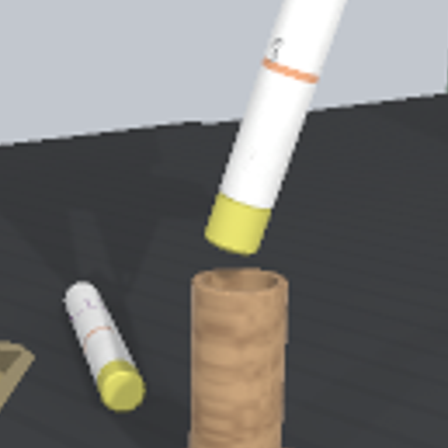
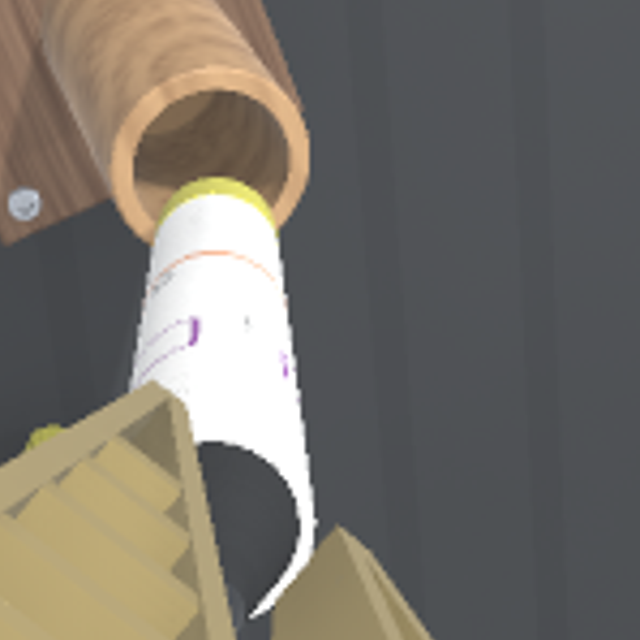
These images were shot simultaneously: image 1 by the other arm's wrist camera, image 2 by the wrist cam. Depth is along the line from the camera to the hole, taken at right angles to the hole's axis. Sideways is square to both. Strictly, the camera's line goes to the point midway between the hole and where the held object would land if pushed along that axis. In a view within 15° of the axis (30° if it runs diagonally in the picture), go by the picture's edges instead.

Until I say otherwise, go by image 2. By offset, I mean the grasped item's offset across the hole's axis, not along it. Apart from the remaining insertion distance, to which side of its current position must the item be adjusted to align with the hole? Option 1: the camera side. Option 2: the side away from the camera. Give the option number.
1
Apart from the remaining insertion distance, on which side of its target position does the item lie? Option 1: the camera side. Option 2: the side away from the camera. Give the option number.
2
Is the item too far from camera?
Yes
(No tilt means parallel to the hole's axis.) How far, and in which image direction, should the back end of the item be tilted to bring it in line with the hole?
5° to the right
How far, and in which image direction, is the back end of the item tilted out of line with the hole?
5° to the left
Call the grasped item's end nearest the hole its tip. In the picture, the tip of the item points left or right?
right
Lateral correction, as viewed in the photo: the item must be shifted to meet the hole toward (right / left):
Right
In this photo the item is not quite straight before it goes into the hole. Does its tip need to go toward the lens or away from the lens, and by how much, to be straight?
Toward the lens, 17°
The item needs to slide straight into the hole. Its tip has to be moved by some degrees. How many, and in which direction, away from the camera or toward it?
17 degrees, toward the camera.
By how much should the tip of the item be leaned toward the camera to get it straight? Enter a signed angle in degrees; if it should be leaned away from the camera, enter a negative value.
17°
